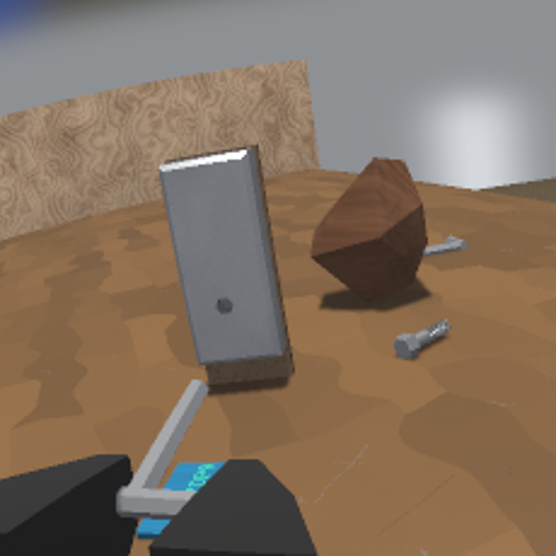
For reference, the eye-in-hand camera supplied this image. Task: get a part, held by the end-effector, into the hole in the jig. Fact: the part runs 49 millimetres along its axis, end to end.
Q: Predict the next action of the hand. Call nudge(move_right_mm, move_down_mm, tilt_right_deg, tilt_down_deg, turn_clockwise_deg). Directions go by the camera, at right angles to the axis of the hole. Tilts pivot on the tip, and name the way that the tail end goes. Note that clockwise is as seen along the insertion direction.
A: nudge(-7.3, -0.3, 0, 0, -7)
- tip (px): (198, 388)
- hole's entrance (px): (224, 306)
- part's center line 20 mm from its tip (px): (175, 429)
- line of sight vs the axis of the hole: 22.2°
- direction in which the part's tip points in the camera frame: [0.01, -0.42, 0.91]
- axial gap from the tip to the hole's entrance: 61.6 mm
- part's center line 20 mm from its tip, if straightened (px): (175, 429)
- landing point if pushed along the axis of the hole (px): (246, 306)
